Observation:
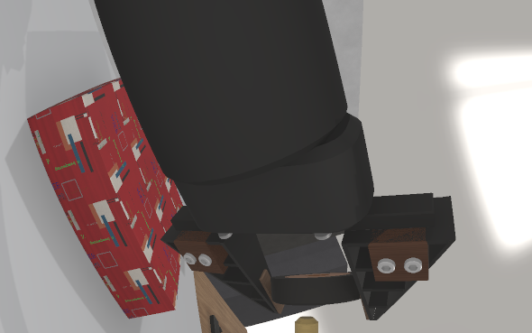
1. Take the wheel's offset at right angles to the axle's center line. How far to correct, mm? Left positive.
5 mm
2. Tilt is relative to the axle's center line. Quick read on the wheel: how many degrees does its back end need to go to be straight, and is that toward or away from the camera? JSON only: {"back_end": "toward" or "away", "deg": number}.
{"back_end": "toward", "deg": 2}
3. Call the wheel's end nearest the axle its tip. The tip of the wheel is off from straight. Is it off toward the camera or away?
toward
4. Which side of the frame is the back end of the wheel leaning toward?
Left
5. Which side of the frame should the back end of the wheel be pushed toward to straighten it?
Right
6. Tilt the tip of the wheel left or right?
Left
